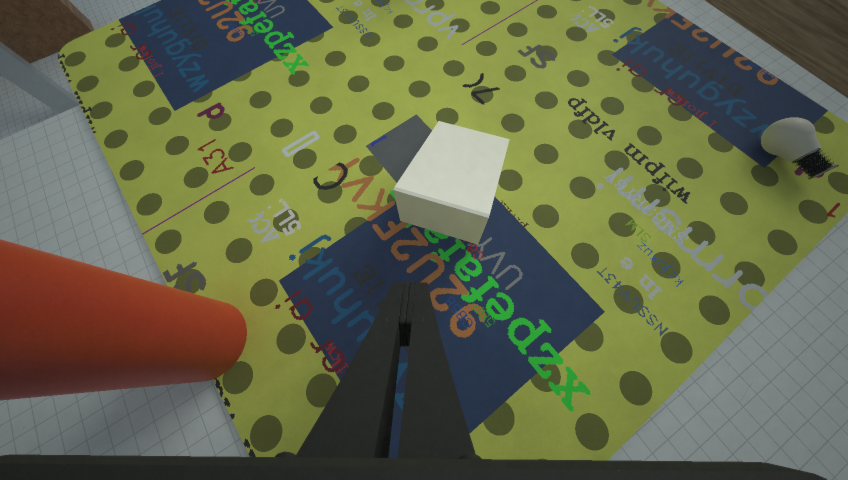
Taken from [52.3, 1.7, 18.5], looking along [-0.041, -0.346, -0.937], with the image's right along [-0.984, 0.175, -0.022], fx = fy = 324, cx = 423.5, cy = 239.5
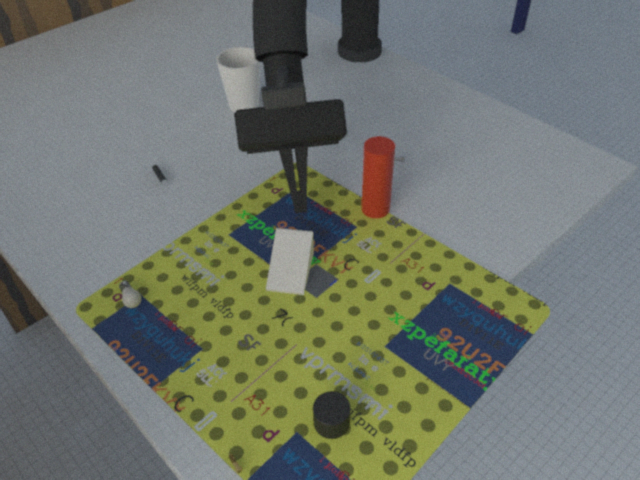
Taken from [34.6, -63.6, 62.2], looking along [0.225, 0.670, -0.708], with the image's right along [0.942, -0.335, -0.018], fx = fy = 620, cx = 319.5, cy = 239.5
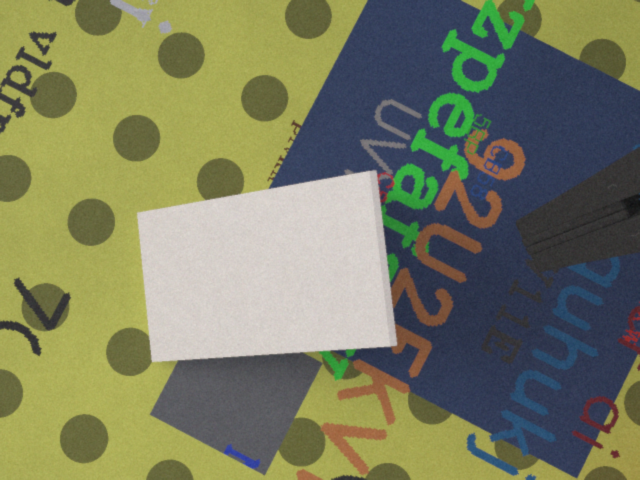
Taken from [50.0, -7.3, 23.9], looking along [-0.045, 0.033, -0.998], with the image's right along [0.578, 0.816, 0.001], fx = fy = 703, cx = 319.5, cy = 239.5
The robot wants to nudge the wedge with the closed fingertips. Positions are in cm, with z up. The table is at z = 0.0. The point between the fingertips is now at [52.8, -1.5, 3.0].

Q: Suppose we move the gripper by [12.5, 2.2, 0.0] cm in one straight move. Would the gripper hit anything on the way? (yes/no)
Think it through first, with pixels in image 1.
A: Path of the gripper's tip: [410, 292] to [140, 390]
Height above the table: 3.0 cm to 3.0 cm
After 9.1 cm, a finger hits the cylinder at [198, 352].
Answer: yes
